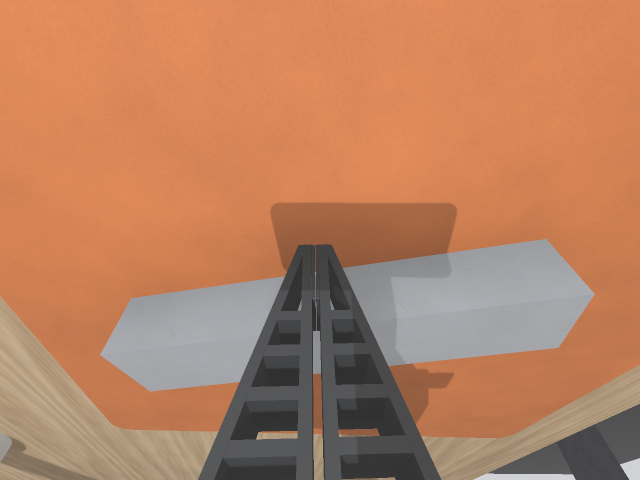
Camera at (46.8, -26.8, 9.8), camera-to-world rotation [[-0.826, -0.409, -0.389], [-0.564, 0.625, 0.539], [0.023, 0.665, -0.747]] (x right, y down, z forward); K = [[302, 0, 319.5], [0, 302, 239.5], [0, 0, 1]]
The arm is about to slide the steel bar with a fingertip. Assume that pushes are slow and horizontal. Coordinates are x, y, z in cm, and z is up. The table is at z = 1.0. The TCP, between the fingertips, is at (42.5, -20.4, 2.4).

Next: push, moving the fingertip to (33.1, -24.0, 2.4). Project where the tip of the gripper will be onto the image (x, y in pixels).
(553, 298)

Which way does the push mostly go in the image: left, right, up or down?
right

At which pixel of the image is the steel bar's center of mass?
(331, 321)

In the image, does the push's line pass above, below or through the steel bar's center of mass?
Above it

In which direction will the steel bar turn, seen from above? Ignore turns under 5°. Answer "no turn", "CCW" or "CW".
CW

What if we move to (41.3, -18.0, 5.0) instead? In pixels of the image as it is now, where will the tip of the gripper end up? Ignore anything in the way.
(304, 371)
